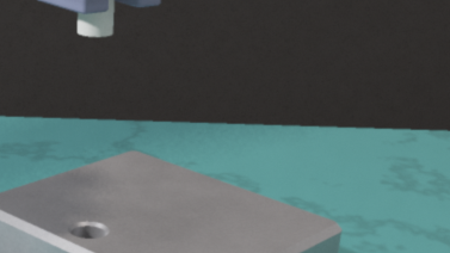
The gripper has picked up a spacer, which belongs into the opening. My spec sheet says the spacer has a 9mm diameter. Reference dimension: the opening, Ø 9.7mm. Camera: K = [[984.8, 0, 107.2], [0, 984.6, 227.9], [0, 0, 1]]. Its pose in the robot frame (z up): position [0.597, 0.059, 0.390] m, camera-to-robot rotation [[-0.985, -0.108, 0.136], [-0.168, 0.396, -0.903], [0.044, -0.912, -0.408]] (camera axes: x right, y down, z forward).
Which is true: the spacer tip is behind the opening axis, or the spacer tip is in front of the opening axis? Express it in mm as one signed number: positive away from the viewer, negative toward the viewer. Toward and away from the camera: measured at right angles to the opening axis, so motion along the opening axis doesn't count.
0.7
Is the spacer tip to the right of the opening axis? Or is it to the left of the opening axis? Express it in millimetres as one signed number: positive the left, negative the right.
0.4
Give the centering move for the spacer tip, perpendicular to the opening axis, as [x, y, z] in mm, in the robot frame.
[-0.5, 0.6, 0.0]
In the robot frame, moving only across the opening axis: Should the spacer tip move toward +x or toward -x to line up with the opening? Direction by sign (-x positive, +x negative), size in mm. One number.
0.5
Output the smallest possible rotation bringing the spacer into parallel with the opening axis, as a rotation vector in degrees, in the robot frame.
[0, 0, 0]
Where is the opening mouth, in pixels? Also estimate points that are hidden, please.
x=88, y=230
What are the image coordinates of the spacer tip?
x=95, y=32
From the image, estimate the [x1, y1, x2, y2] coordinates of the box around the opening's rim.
[71, 222, 106, 237]
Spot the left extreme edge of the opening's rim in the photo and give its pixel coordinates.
x=71, y=229
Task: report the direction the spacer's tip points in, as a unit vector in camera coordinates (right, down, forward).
[-0.04, 0.91, 0.41]
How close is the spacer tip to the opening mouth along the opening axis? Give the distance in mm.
54.8 mm
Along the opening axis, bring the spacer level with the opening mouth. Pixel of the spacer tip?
x=87, y=228
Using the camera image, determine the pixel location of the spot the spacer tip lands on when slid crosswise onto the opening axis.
x=96, y=33
